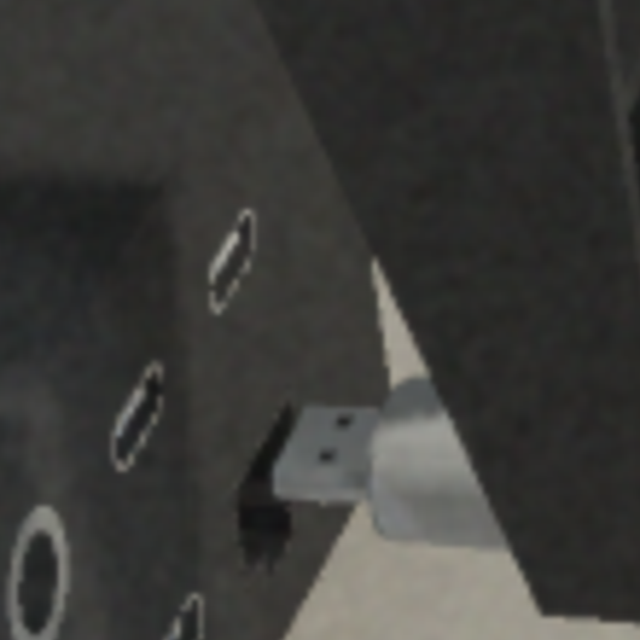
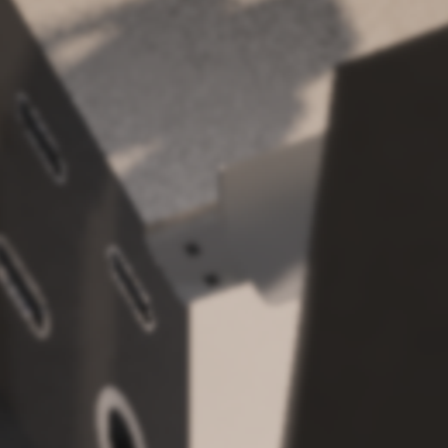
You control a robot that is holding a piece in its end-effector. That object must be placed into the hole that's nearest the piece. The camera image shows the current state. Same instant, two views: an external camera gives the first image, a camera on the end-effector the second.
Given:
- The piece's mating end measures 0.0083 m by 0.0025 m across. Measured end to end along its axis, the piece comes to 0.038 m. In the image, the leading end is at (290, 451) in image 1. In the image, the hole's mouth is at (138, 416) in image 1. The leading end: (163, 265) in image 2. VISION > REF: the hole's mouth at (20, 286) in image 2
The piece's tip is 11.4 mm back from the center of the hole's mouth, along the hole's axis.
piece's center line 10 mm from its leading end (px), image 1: (437, 460)
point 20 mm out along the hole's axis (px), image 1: (429, 437)
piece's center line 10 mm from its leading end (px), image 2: (279, 225)
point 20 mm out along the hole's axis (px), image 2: (248, 205)
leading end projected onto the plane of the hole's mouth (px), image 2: (35, 311)
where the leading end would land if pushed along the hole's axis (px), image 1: (124, 439)
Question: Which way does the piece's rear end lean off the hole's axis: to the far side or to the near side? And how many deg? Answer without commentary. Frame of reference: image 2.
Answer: 0°
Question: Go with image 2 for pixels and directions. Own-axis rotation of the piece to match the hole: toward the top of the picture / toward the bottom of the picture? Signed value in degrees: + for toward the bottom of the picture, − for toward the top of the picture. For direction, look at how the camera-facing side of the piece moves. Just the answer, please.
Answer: -4
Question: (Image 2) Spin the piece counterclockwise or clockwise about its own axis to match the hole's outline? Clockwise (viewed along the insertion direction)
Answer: clockwise
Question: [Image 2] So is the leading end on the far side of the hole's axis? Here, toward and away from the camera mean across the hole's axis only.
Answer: yes
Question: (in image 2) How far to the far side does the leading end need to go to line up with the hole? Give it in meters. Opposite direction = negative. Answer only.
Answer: -0.002
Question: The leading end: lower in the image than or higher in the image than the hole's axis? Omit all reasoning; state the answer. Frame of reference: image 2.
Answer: lower
